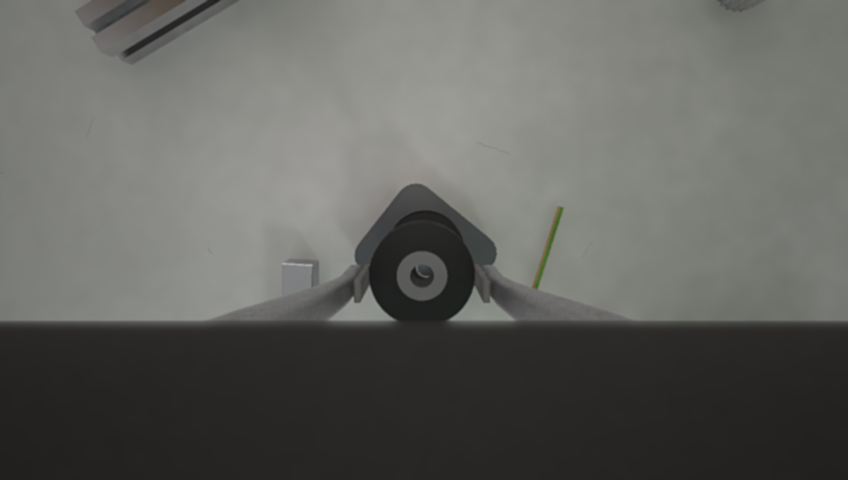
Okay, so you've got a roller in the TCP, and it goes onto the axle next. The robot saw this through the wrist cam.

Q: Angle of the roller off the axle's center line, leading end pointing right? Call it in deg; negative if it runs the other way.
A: 0
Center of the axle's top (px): x=426, y=267
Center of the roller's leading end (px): x=422, y=268
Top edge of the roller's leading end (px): x=422, y=219
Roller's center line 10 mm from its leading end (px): x=422, y=274
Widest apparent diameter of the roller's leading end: 98 px
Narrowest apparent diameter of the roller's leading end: 95 px
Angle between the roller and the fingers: 0°
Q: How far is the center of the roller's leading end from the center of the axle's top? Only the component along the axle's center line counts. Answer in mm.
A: Can't tell exactly when looking along the axis: about 0 to 5 mm. A side view would settle it.
